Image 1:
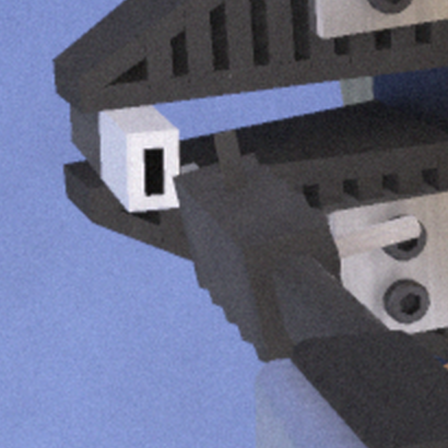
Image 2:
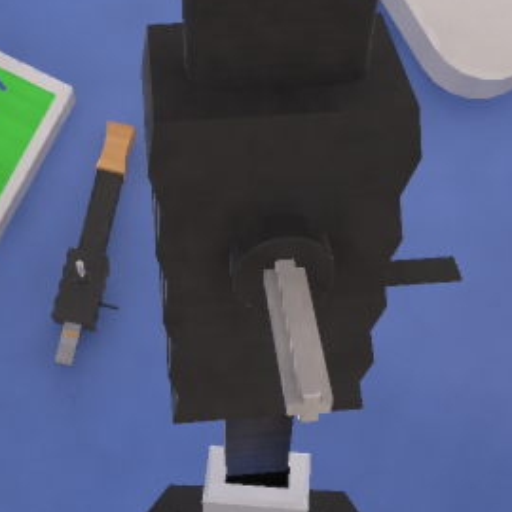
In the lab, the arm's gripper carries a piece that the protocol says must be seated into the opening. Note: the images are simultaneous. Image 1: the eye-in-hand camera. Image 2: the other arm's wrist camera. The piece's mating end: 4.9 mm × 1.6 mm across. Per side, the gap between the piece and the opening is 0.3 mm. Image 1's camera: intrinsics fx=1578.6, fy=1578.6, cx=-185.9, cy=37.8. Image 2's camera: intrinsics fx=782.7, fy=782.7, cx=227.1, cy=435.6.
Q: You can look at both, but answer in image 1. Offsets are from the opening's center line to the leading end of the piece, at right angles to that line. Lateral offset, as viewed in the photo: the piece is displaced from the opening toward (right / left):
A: Right
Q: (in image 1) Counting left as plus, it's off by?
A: -3 mm
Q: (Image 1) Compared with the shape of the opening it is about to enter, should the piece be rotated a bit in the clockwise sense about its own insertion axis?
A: Yes
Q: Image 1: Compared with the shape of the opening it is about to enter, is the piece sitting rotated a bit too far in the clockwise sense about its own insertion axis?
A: No
